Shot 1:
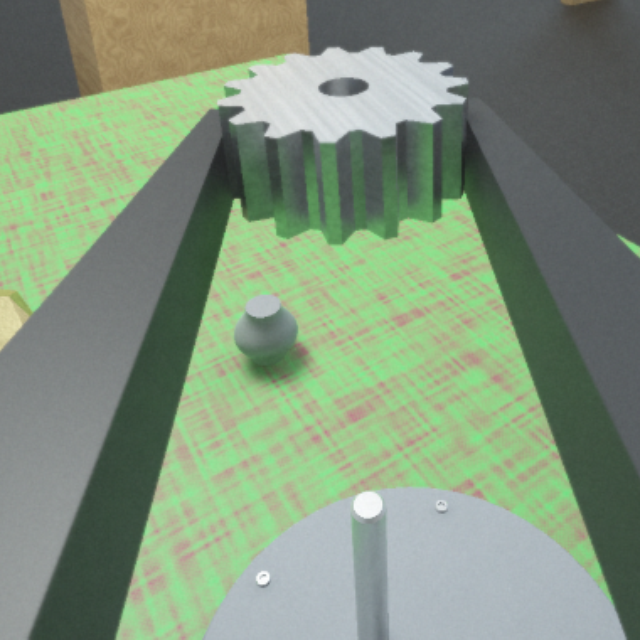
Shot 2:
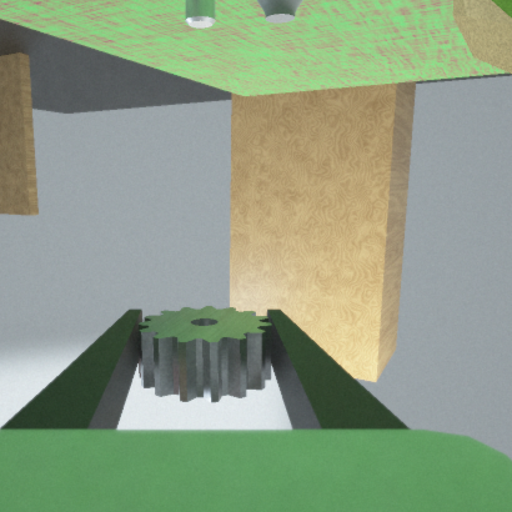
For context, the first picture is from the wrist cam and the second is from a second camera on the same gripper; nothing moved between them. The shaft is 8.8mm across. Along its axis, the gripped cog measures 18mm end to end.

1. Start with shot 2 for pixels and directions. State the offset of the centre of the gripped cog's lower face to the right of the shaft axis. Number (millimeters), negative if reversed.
+1.1
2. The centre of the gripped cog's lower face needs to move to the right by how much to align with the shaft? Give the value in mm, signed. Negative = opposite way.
-1.1
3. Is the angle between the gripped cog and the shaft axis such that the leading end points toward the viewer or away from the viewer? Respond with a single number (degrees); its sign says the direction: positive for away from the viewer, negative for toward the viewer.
+1
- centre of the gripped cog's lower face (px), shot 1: (349,176)
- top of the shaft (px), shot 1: (368,504)
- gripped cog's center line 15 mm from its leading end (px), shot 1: (344,103)
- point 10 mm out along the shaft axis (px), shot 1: (367,476)
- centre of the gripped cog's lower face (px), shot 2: (204,322)
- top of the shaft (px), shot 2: (200,24)
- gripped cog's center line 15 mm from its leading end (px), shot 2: (205,365)
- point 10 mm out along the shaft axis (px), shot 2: (200,61)
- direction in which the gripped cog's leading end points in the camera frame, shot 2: [-0.02, -0.98, -0.18]
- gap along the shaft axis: 90.2 mm
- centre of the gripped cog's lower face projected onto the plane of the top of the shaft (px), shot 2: (204,25)
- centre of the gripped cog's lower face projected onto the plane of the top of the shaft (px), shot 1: (363,501)
